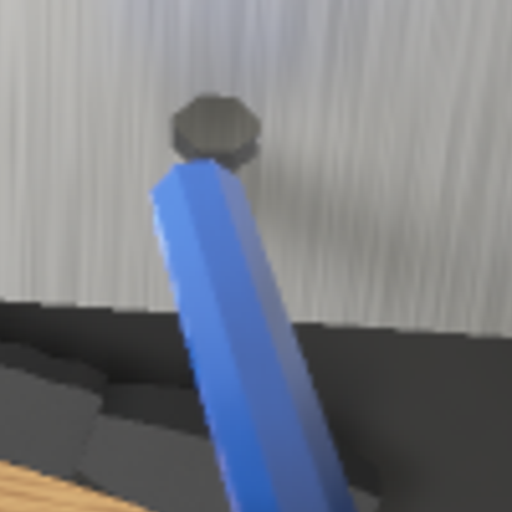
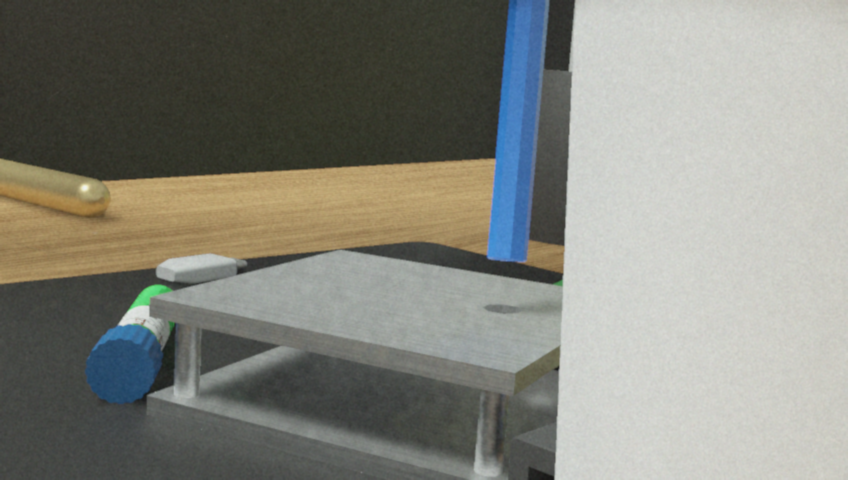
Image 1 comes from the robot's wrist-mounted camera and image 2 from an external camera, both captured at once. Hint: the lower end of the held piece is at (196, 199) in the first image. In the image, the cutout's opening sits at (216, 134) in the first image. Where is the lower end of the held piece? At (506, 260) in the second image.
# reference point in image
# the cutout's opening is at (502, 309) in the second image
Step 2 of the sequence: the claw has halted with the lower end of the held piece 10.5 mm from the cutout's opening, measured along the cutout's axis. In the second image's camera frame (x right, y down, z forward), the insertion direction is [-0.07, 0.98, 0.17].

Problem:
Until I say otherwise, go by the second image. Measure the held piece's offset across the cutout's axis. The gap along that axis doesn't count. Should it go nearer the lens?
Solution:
No
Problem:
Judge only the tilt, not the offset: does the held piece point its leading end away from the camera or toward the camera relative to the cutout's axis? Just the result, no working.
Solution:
toward
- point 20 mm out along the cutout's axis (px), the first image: (205, 255)
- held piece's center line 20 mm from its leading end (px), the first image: (233, 318)
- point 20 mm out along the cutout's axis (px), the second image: (510, 213)
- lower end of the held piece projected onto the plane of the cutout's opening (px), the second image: (502, 310)
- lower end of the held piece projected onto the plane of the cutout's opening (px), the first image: (202, 139)
